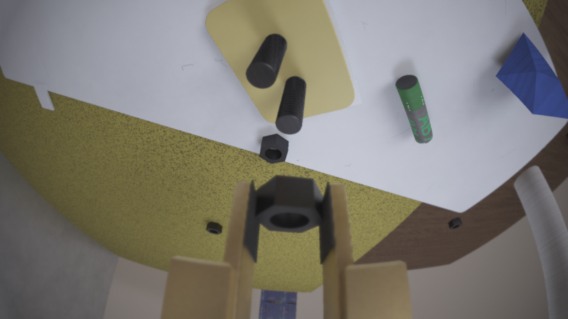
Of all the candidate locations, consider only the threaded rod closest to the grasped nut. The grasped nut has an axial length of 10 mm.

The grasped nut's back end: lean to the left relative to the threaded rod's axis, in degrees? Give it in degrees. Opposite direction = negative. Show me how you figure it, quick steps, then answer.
Leading end at (290, 192)
10 mm back along its center line: (289, 220)
If it were straight, that would be at (286, 220)
The difference has a component of 3.3 px to the right
At about 3.29 px/mm, that's 3.3 / 3.29 = 1.0 mm
Its back end leans asin(1.0 / 10) = 6° that way, so its leading end points to the left
Answer: -6

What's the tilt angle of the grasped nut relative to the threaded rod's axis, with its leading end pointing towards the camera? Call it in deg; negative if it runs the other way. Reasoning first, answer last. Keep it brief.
Leading end at (290, 192)
10 mm back along its center line: (289, 220)
If it were straight, that would be at (286, 220)
The difference has a component of 0.1 px nearer to the camera
At about 1.31 px/mm, that's 0.1 / 1.31 = 0.1 mm
Its back end leans asin(0.1 / 10) = 1° that way, so its leading end points further from the camera
Answer: -1

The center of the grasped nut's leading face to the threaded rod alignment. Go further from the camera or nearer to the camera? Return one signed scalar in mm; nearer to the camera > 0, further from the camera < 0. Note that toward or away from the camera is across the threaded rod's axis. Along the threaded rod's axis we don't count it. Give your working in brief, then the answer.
Leading end at (290, 192), threaded rod at (288, 125)
Gap along the axis ≈ 34.2 mm
Pushed straight on, it lands at (299, 123)
Its miss has a component of 4.1 px nearer to the camera
Scale that way ≈ 1.73 px/mm
Offset = 4.1 / 1.73 = 2.4 mm
Answer: -2.4
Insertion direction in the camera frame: [0.13, -0.77, 0.63]
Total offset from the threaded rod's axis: 5.1 mm
